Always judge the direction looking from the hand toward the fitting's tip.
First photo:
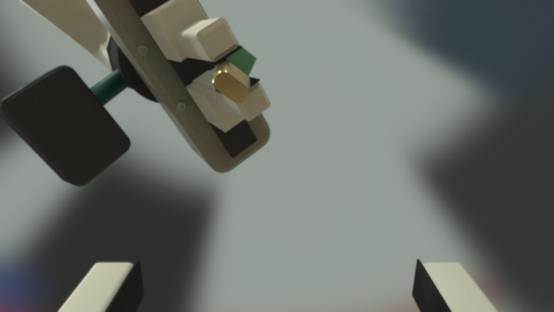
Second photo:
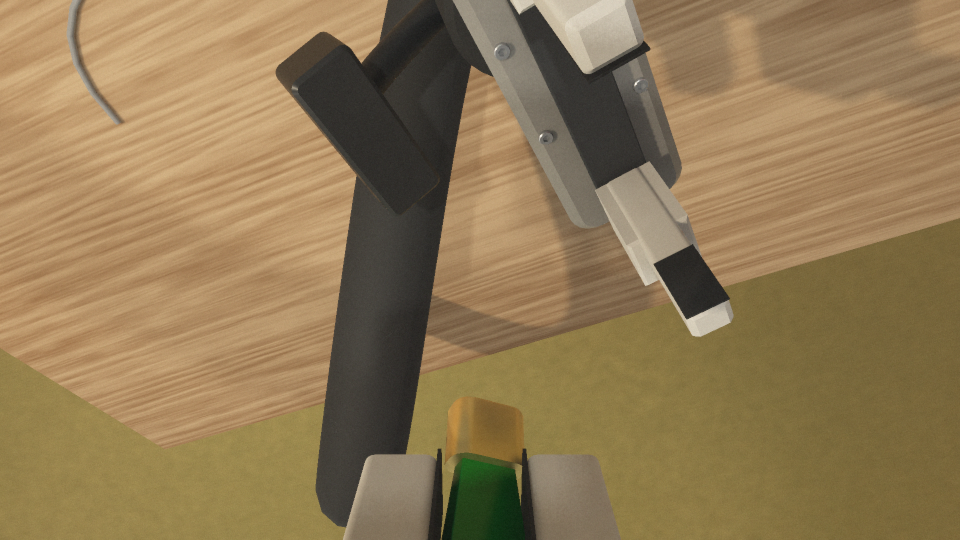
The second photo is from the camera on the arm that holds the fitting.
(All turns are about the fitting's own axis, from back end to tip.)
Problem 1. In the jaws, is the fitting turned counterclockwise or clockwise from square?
Clockwise
